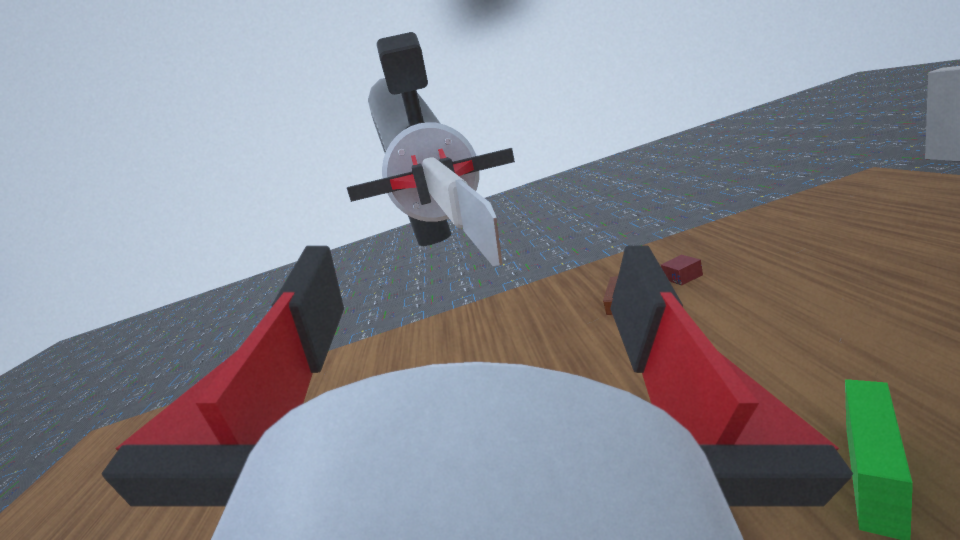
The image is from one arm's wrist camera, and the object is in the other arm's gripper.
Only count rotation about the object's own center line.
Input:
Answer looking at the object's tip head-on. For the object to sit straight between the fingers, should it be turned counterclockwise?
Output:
yes
